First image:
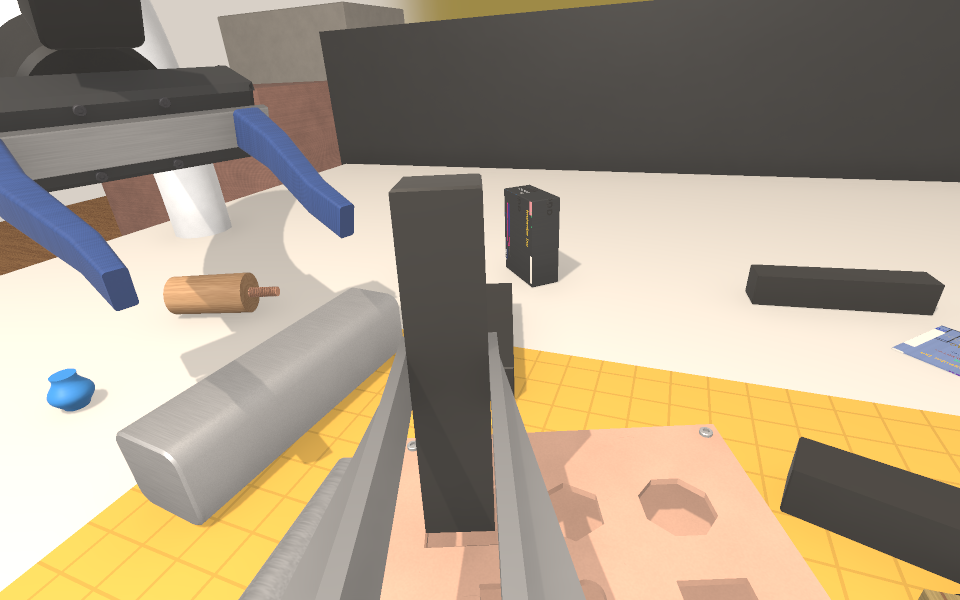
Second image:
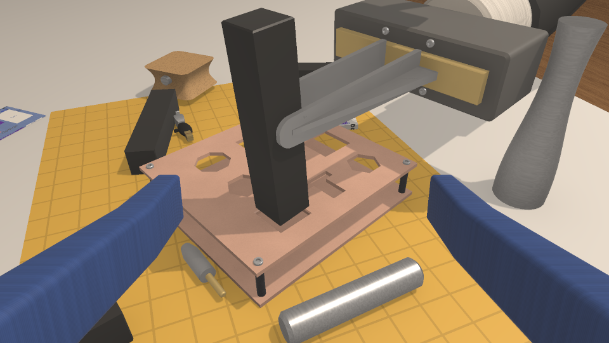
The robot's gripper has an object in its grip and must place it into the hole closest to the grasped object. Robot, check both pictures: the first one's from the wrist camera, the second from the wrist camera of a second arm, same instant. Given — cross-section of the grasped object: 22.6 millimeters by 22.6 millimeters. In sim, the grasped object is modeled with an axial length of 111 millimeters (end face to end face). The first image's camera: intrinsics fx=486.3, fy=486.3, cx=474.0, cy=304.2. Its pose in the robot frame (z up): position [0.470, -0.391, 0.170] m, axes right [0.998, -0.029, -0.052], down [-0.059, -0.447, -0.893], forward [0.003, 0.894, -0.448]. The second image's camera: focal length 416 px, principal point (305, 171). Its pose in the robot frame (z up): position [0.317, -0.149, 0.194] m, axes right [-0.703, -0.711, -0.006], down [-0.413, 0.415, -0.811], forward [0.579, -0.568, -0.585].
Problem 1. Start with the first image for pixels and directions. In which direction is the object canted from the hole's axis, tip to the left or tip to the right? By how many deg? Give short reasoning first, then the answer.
Tip at (461, 507)
50 mm back along its center line: (452, 383)
If it were straight, that would be at (450, 389)
The difference has a component of 2.6 px to the right
At about 3.29 px/mm, that's 2.6 / 3.29 = 0.8 mm
Its upper end leans asin(0.8 / 50) = 1° that way, so its tip points to the left
Answer: left, 1°
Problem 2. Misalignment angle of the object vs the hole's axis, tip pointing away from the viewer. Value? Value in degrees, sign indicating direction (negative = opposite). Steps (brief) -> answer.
If it were straight, the object would be seen about 41° from end-on
It's seen about 45° from end-on
Its upper end leans 45 - 41 = 4° away from the viewer, so its tip points toward the viewer
Answer: -4
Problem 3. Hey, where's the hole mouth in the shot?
(462, 514)
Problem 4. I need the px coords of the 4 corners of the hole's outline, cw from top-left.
(431, 490), (493, 487), (497, 543), (426, 546)
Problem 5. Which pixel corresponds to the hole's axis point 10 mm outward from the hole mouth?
(460, 494)
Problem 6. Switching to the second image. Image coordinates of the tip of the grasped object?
(282, 207)
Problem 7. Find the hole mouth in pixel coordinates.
(282, 212)
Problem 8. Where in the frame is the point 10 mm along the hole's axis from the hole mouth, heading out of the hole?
(282, 199)
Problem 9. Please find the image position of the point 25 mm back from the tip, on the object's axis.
(278, 174)
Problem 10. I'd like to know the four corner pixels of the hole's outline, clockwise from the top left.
(255, 212), (284, 195), (310, 213), (280, 232)
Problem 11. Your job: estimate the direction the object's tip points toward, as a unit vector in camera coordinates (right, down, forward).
[0.06, 0.78, 0.62]
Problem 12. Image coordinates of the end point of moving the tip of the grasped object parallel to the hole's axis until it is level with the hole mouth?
(282, 212)
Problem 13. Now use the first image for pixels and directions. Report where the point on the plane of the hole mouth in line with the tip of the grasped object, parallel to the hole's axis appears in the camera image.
(462, 515)
